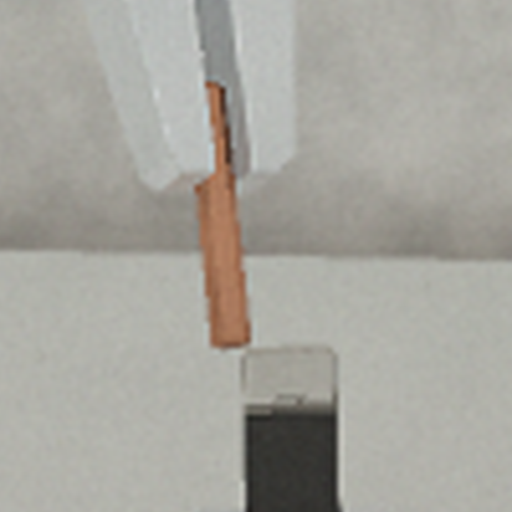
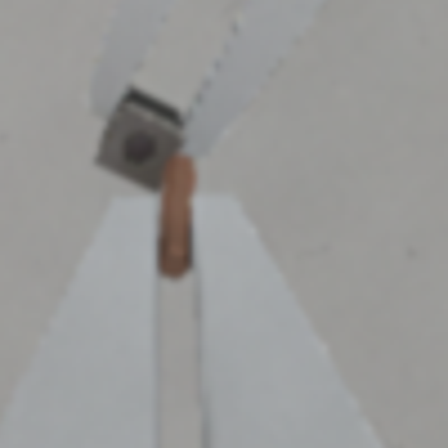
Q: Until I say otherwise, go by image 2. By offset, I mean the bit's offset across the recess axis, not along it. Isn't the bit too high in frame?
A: No

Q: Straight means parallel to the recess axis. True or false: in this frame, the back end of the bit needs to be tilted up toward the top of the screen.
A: True

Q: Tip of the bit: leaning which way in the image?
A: Right

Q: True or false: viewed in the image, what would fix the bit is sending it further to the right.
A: False

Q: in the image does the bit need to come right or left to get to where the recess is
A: left
